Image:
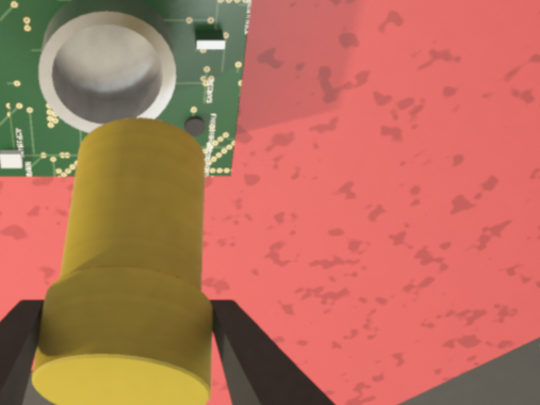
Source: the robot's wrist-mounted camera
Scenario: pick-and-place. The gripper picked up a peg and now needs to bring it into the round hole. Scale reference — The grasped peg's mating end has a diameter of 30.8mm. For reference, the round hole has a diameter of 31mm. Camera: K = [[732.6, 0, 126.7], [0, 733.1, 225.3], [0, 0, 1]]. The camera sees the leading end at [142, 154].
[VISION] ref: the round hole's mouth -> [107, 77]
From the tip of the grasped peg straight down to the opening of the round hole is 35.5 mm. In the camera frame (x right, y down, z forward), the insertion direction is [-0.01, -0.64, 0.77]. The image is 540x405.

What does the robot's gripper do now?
Tilt the peg's tail end 5 deg right and 17 deg to the near side, pivoting on its leading end. Shift the peg 8.9 mm left and 1.9 mm to the near side. Then guide it straight in.

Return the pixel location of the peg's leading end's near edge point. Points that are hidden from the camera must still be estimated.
[141, 117]

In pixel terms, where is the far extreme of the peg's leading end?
[142, 186]

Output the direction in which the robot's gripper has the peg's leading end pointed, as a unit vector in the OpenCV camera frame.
[0.08, -0.84, 0.54]

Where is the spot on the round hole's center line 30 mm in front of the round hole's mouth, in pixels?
[105, 135]

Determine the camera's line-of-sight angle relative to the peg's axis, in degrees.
52 deg

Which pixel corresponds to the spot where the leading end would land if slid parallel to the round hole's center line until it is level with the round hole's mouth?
[139, 82]

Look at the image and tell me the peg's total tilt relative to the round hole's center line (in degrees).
18 deg
